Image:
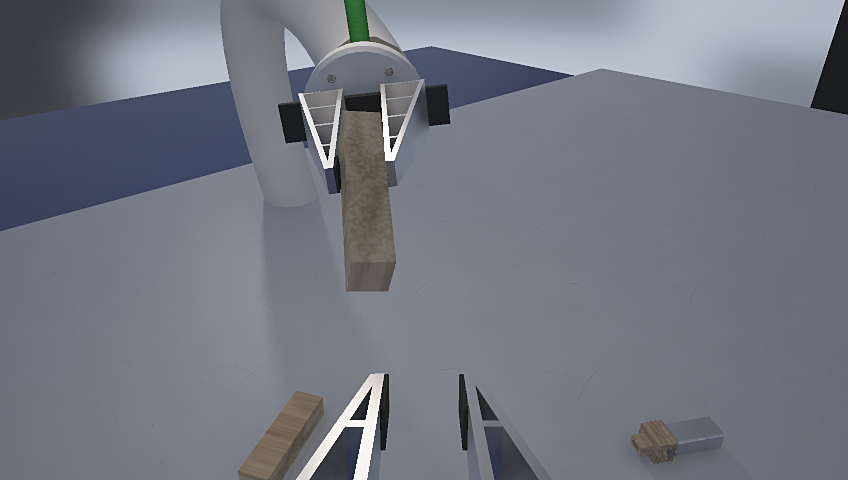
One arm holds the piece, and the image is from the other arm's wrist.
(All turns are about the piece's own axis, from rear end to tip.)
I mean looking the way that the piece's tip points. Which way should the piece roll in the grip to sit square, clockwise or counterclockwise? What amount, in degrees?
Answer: clockwise, 14 degrees

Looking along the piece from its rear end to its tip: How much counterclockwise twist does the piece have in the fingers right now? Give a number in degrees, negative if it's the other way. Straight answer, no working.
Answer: 14

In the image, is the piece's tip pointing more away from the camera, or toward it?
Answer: toward
